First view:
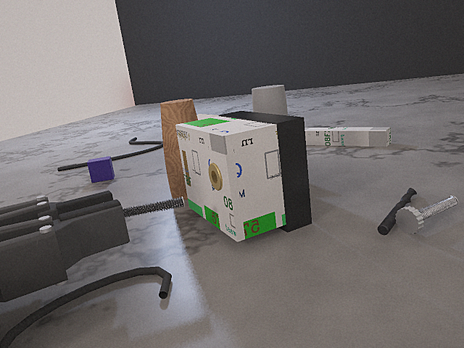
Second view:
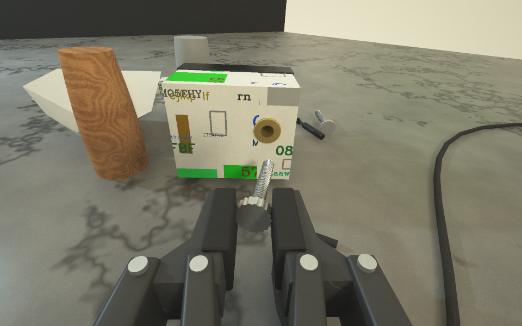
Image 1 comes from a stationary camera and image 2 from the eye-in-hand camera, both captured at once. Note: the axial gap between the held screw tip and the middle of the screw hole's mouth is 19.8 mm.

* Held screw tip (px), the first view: (183, 201)
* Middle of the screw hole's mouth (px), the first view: (214, 177)
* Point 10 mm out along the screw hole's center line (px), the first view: (197, 181)
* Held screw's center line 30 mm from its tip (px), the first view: (126, 212)
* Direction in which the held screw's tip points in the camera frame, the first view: [0.95, -0.17, 0.26]
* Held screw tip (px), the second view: (268, 163)
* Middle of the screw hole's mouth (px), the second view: (267, 131)
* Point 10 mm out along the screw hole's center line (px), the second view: (268, 139)
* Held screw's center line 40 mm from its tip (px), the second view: (252, 218)
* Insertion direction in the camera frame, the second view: [-0.02, -0.54, 0.84]
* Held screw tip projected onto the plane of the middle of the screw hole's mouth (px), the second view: (267, 145)
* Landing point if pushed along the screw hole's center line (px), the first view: (216, 192)
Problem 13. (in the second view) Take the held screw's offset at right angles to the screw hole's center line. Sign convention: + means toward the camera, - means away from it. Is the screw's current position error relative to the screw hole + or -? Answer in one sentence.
The error is -.
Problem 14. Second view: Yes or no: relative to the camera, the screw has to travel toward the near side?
Yes
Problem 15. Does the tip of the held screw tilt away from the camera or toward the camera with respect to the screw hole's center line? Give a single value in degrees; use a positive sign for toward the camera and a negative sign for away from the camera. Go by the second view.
-3
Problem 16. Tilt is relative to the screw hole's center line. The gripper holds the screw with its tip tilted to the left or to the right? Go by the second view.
The tip is tilted to the right.
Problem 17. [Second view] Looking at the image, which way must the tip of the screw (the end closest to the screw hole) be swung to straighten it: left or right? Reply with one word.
left
